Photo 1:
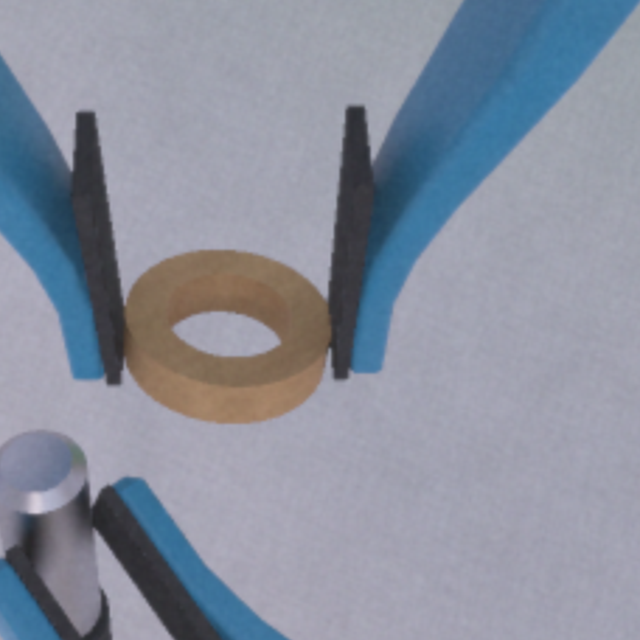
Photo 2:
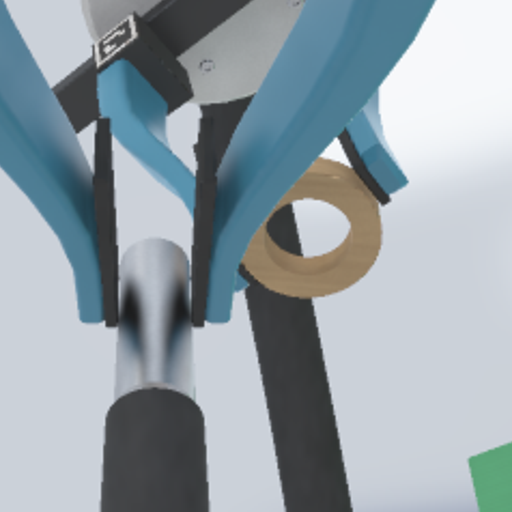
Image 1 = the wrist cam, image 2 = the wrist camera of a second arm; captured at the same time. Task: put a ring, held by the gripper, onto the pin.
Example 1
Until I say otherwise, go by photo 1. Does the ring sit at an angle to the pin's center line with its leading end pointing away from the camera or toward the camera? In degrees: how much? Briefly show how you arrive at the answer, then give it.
Leading end at x=224, y=352
10 mm back along its center line: x=231, y=300
If it were straight, that would be at x=226, y=307
The difference has a component of 7.5 px away from the camera
At about 5.36 px/mm, that's 7.5 / 5.36 = 1.4 mm
Its back end leans asin(1.4 / 10) = 8° that way, so its leading end points toward the camera
Answer: Toward, 8°
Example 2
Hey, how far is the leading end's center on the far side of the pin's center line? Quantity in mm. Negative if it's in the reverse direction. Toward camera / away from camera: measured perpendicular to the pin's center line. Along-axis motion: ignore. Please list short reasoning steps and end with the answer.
Photo 1: leading end at x=224, y=352, pin at x=36, y=462
Photo 2: leading end at x=307, y=238, pin at x=154, y=260
Let g be the gap along the axis, d the offset away from photo 1's camera, and s the offset to the right in photo 1
s ≈ 27.5 mm
In photo 1 it looks 11.3 mm out along the axis: 0.56 g + 0.82 d - 0.12 s = 11.3
In photo 2 it looks 4.5 mm out along the axis: 0.59 g - 0.66 d + 0.46 s = 4.5
Solving: g = 3.5 mm, d = 15.4 mm
Answer: 15.4
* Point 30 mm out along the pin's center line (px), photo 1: x=14, y=323
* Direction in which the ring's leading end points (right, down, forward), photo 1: [-0.10, 0.74, 0.66]
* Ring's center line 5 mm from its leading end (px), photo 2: x=307, y=226
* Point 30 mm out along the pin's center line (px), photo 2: x=154, y=182
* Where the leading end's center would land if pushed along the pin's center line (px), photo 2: x=309, y=248
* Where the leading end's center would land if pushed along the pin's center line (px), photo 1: x=223, y=366
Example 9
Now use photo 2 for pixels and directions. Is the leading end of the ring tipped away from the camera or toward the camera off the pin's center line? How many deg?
Toward, 5°
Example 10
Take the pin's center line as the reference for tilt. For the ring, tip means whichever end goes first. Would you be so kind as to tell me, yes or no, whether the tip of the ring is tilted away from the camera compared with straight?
No
